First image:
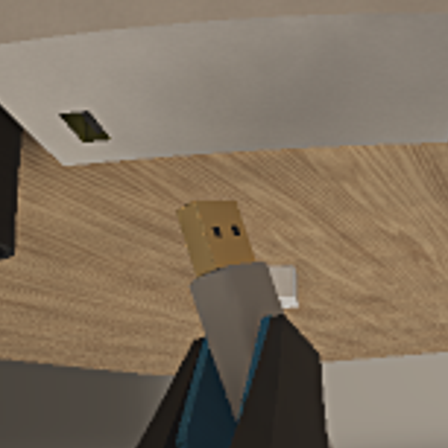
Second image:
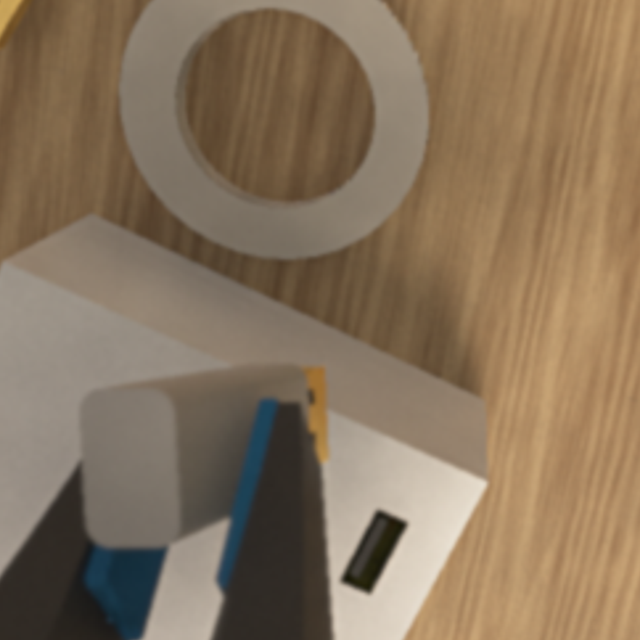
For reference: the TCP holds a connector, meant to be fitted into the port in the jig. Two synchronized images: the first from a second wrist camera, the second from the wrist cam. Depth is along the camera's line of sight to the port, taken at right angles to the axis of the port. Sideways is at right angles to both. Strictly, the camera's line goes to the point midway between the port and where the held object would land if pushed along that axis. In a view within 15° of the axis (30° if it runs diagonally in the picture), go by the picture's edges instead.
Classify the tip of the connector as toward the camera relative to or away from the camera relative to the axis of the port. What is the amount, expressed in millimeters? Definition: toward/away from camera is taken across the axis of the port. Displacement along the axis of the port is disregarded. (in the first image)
13.1 mm away
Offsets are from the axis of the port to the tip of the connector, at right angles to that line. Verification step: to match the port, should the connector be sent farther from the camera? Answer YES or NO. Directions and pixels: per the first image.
NO
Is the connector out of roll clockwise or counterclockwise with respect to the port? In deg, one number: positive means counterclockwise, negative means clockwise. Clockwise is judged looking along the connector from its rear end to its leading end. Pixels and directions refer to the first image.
29.5
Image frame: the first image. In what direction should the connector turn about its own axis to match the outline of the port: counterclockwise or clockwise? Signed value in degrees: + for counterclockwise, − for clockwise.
-29.5
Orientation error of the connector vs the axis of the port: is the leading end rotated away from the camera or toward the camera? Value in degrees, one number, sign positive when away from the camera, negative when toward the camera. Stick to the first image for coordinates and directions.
-1.2
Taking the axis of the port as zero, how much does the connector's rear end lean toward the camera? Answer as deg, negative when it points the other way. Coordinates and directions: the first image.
-1.2
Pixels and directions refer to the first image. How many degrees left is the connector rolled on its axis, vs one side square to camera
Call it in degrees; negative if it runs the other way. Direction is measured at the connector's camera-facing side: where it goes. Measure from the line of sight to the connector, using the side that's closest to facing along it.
35.2
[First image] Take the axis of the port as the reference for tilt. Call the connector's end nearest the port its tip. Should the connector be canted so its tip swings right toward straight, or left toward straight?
Right
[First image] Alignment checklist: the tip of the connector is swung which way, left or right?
left
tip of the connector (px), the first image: [206, 204]
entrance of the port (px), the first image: [85, 127]
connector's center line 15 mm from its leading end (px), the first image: [233, 288]
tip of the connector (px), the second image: [310, 413]
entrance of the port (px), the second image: [373, 552]
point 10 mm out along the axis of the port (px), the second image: [367, 584]
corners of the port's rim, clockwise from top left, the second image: [376, 507], [409, 522], [370, 595], [338, 582]
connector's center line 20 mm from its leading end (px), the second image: [247, 433]
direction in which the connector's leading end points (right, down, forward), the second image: [0.09, -0.10, 0.99]
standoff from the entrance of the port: 8.5 mm
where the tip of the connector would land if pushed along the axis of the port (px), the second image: [318, 393]
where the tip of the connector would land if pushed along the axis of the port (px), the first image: [207, 156]
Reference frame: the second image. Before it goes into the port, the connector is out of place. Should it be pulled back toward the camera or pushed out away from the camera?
Pushed out
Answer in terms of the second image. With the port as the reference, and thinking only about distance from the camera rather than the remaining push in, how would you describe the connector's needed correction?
Further from the camera
